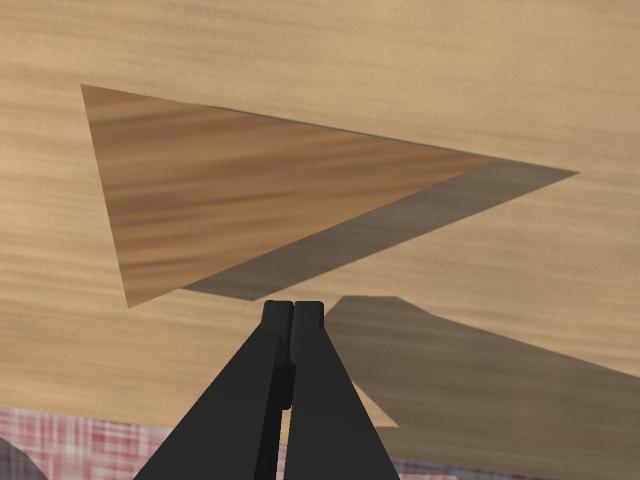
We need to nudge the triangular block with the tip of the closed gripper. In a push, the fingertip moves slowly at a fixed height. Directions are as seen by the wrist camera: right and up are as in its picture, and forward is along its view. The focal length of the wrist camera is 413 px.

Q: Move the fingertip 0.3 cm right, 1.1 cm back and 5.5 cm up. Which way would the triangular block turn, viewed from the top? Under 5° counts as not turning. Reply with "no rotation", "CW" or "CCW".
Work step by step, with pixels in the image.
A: The push goes from [295, 324] to [307, 99].
In the image, it goes mostly up.
The center of mass is at [240, 185].
The push's line passes right of the center of mass.
Pushing up, right of the center of mass, turns it counterclockwise.
Answer: CCW

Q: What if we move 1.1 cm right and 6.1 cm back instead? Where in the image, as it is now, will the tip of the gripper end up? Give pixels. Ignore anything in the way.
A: [360, 436]

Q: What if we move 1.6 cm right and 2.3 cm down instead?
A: [356, 412]
